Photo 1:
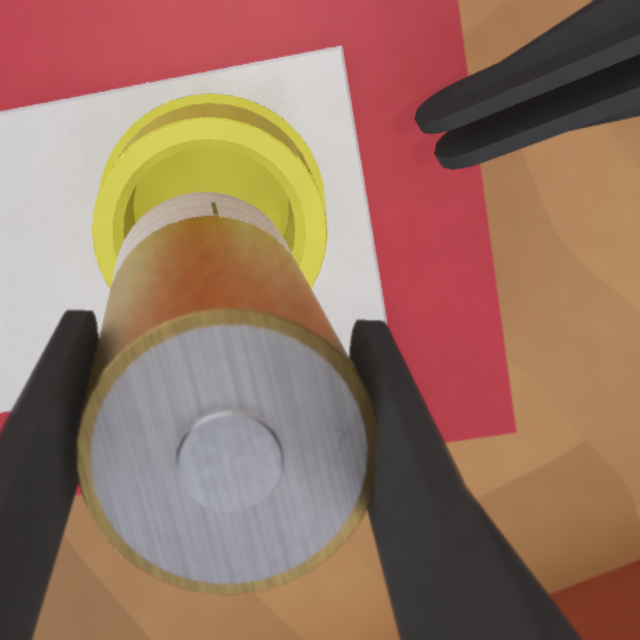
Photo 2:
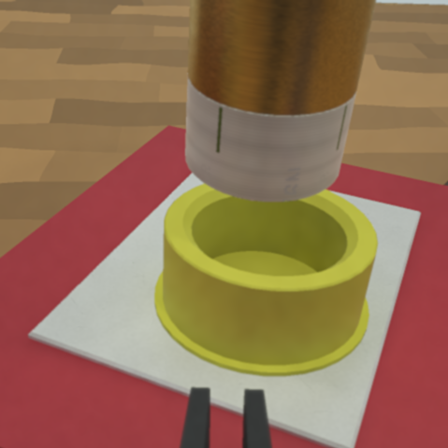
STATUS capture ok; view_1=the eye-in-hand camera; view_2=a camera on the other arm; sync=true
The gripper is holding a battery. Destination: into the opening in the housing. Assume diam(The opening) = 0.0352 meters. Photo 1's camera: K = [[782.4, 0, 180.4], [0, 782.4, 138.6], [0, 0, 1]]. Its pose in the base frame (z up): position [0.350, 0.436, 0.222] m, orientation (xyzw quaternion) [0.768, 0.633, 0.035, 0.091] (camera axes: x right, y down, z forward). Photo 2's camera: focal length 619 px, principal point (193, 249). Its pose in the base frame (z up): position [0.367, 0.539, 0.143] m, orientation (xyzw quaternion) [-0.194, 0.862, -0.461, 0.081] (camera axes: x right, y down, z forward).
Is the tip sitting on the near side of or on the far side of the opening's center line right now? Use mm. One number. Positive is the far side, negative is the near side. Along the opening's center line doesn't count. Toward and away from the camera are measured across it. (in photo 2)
2.1

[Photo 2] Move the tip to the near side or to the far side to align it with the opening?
near side

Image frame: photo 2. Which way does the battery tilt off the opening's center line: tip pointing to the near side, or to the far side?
far side

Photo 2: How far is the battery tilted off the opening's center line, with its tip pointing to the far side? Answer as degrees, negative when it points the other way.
5

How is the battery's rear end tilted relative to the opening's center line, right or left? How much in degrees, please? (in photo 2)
right, 1 degree

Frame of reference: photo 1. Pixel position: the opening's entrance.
(208, 234)

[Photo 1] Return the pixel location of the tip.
(204, 279)

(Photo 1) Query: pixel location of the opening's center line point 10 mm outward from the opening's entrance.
(207, 250)

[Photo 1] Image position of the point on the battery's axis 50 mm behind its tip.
(222, 408)

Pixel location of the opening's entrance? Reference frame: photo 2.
(269, 224)

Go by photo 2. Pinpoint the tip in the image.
(261, 159)

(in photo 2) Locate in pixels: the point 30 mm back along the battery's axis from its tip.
(279, 18)

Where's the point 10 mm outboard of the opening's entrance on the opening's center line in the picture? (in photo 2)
(274, 185)

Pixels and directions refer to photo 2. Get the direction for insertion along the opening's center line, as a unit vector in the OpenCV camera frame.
[-0.04, 0.83, 0.56]

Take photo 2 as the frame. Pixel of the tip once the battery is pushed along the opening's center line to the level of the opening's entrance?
(255, 217)

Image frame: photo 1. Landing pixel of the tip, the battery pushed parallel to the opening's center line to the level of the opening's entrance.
(206, 252)

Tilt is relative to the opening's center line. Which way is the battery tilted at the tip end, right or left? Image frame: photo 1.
Left
